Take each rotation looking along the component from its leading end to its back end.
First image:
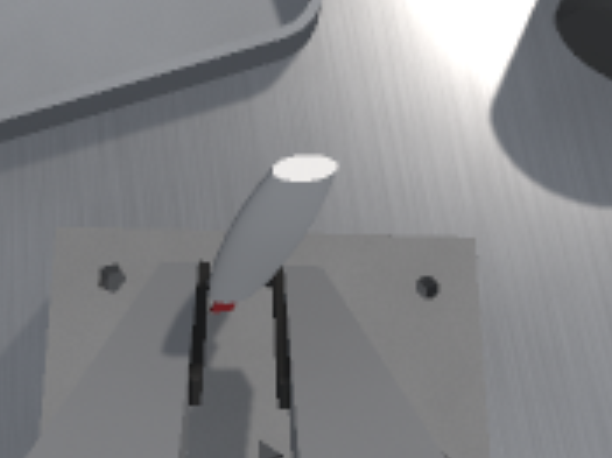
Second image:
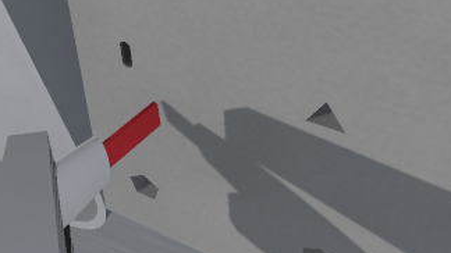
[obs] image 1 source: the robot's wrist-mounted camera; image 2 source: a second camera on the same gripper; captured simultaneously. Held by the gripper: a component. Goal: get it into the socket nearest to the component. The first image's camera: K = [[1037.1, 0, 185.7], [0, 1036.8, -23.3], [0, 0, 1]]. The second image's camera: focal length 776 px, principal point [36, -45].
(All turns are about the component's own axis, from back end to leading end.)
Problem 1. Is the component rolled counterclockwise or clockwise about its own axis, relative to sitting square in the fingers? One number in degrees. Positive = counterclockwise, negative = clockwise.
-9
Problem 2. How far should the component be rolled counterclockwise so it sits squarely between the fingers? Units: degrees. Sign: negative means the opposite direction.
9
